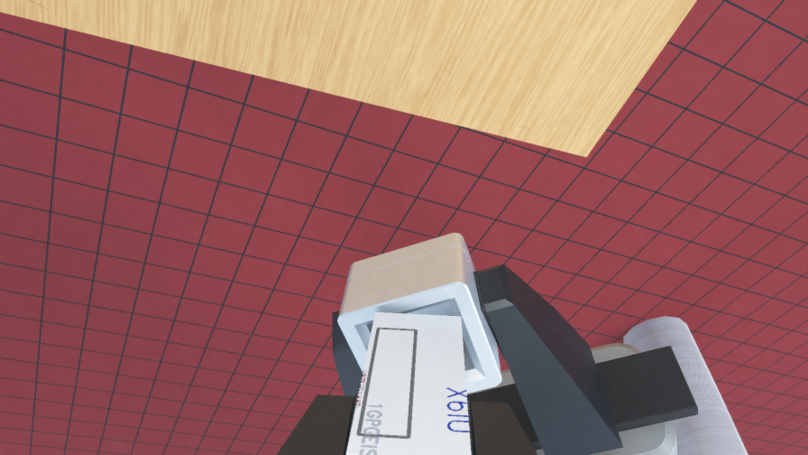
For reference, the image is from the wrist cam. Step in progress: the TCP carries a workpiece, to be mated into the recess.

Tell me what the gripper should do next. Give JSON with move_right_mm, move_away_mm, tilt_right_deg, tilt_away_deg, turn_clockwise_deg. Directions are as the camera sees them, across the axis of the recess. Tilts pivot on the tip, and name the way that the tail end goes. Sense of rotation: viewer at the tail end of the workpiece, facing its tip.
{"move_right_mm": 1.1, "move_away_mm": 2.4, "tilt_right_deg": 1, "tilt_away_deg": 7, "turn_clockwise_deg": -21}

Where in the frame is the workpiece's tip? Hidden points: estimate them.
[416, 350]

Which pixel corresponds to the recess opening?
[421, 352]

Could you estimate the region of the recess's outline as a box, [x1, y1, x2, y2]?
[365, 306, 475, 393]

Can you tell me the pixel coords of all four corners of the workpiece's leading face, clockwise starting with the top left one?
[377, 313], [458, 317], [454, 386], [376, 382]

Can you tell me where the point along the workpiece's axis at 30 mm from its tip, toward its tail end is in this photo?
[411, 435]

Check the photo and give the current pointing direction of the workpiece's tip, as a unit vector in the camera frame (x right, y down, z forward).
[0.06, -0.34, 0.94]

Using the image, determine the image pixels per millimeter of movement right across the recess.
4.2

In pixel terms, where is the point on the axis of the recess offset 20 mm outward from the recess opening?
[419, 413]

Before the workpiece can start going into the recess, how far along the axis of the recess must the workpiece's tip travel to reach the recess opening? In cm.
0.3 cm

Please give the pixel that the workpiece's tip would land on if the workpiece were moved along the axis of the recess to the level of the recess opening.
[416, 343]
